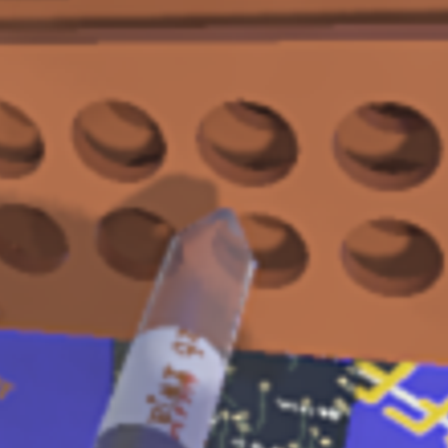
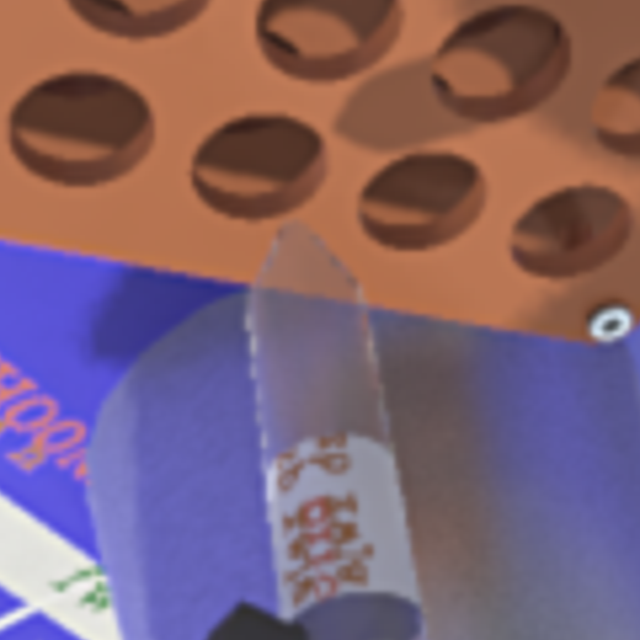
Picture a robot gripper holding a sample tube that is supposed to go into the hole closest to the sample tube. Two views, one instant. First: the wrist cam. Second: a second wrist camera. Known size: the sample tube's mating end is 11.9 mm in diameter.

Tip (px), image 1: (225, 215)
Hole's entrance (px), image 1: (246, 145)
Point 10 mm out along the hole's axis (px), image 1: (232, 182)
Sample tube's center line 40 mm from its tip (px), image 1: (162, 408)
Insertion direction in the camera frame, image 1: [0.30, -0.58, 0.76]
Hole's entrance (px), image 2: (260, 168)
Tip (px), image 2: (294, 230)
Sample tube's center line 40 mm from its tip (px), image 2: (341, 544)
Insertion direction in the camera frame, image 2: [-0.17, -0.71, 0.68]
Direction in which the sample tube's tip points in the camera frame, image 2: [-0.12, -0.73, 0.68]
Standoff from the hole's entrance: 13.6 mm
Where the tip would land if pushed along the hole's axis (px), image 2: (276, 148)
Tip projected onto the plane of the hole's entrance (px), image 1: (244, 162)

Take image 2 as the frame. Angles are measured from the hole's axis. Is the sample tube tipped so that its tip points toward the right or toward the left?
Its tip points toward the right.

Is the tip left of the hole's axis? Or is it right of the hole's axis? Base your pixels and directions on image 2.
Right

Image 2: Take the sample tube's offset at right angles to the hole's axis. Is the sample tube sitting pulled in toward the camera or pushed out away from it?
Pulled in toward the camera, 2.5 mm.

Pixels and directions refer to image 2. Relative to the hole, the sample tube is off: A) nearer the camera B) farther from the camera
A

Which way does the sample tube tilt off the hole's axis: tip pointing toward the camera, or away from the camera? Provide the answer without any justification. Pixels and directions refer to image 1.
Away

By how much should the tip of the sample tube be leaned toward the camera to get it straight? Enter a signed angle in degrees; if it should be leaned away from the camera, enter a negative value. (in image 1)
3°
